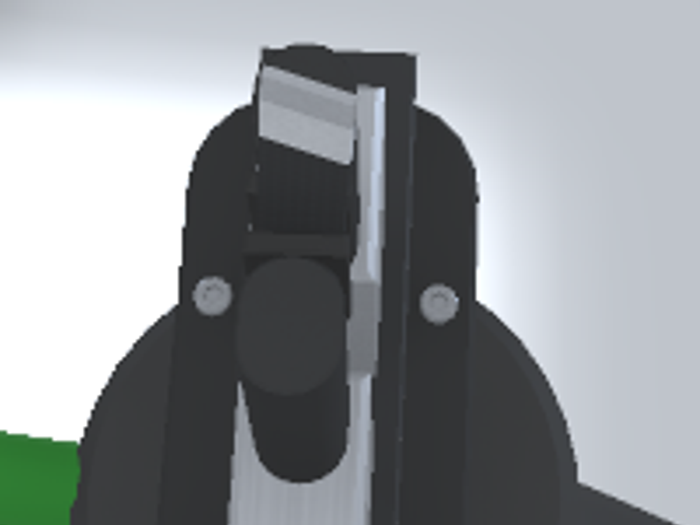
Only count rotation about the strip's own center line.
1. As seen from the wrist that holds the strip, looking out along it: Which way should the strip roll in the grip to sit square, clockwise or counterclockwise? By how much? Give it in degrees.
18 degrees clockwise
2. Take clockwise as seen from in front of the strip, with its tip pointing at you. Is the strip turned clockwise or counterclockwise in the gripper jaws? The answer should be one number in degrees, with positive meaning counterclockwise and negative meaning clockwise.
-18
